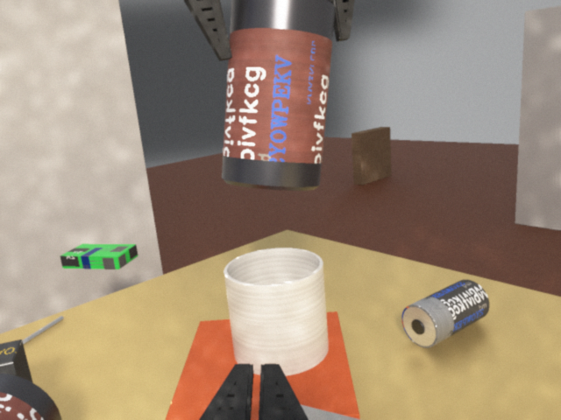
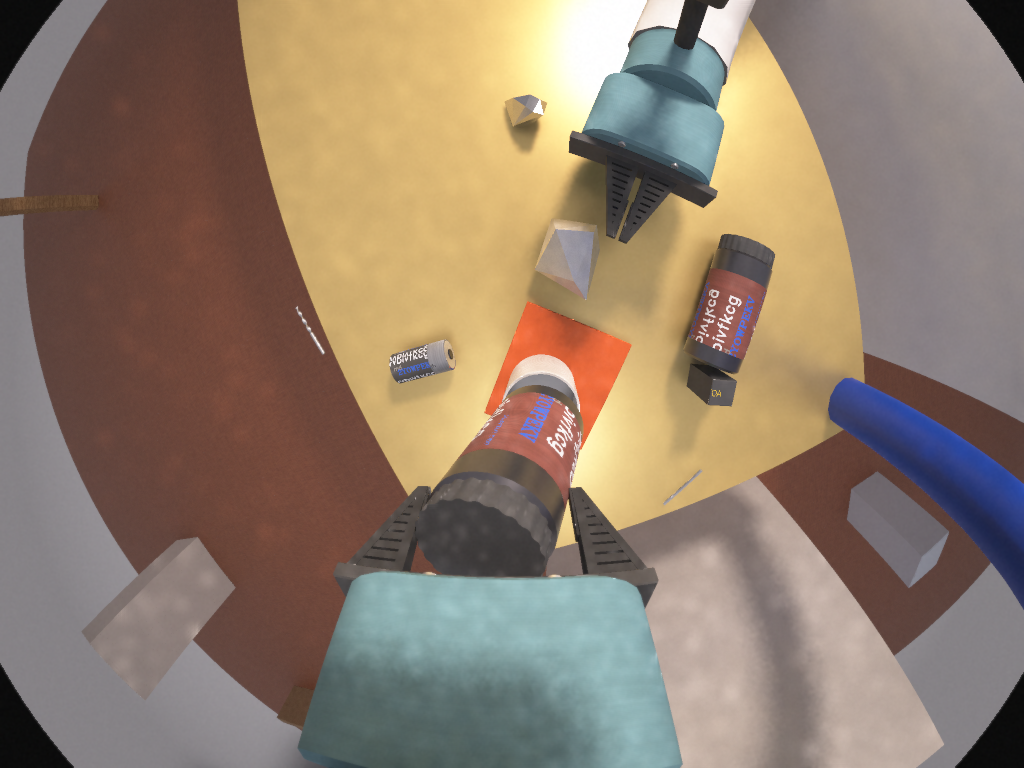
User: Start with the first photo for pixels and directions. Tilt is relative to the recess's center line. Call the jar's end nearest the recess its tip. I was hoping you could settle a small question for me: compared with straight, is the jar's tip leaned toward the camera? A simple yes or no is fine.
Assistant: Yes
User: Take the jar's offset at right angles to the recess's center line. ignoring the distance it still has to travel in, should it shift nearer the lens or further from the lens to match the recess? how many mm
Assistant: further from the lens, 8.5 mm
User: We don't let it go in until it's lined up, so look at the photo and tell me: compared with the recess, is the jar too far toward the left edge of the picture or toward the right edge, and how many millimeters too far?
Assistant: Toward the right edge, 2.6 mm
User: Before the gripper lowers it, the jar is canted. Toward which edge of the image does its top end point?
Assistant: Right
